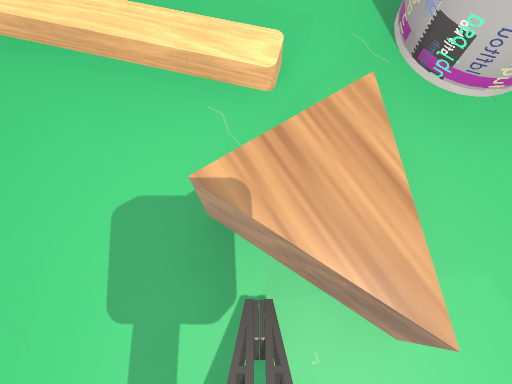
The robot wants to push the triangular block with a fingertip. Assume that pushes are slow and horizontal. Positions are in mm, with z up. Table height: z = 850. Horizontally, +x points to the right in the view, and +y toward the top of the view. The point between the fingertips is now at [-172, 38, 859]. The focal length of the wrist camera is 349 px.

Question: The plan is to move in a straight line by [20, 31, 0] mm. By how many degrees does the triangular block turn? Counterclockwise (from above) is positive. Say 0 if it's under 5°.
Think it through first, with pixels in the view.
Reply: The push goes from [259, 309] to [307, 227].
In the view, it goes mostly up.
The center of mass is at [322, 207]. Projected to the push's height, it's at [317, 217].
The push's line passes through the center of mass.
Pushing up, through the center of mass, slides it with almost no turn.
Answer: 0

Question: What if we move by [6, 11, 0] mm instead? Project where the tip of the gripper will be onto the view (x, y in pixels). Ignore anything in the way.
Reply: [275, 279]

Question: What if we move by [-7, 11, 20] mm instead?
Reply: [237, 273]
